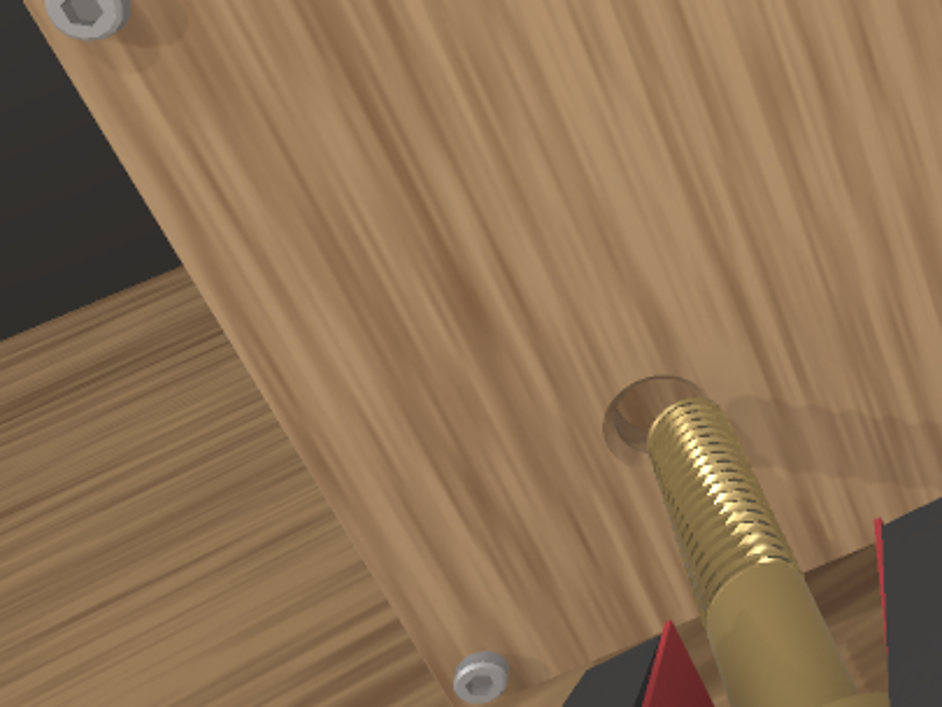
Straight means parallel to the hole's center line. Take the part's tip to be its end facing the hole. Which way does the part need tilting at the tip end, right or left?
Right

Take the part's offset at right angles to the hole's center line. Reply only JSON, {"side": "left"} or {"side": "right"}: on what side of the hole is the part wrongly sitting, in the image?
{"side": "right"}

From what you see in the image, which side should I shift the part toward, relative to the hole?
The left

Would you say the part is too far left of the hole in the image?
No

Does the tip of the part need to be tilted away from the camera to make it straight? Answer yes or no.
no
